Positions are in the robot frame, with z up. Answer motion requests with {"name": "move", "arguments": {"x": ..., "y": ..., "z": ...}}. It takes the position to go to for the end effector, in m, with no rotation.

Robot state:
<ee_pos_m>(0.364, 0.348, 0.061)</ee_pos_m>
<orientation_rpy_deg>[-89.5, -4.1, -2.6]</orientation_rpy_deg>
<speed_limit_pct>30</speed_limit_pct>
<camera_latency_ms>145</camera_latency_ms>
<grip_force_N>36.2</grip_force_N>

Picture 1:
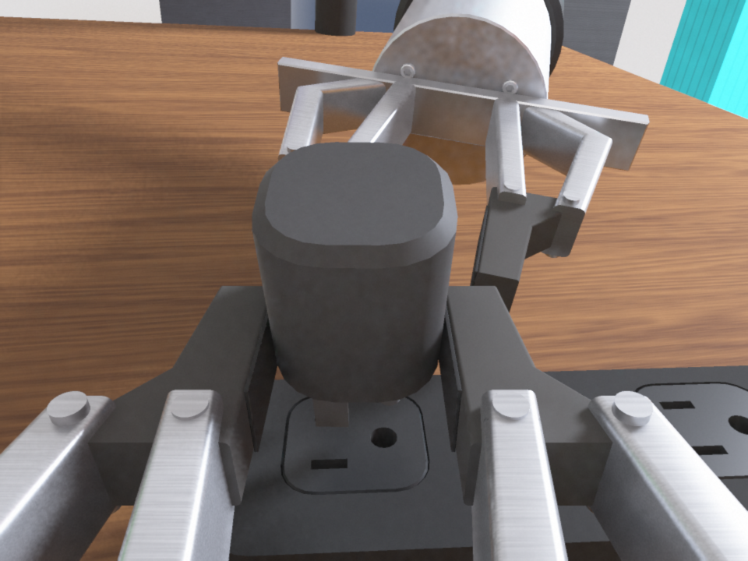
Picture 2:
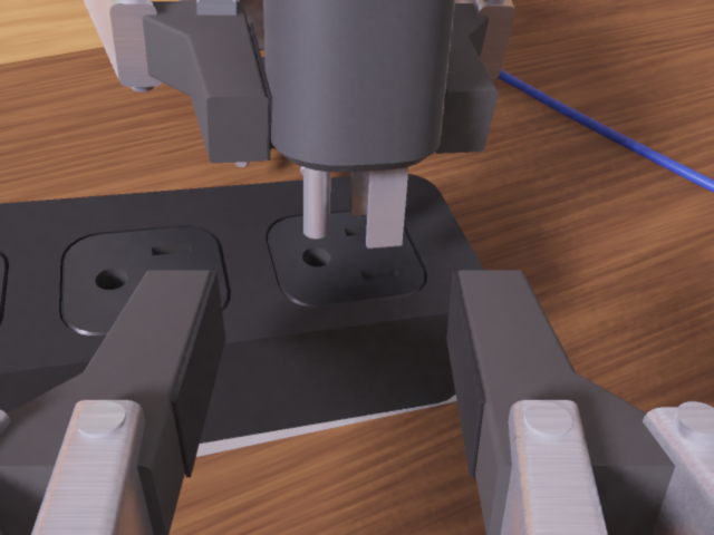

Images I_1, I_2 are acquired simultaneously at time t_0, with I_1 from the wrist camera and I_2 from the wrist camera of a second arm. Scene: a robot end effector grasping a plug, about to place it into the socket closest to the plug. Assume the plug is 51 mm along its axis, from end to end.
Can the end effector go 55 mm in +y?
{"name": "move", "arguments": {"x": 0.364, "y": 0.403, "z": 0.061}}
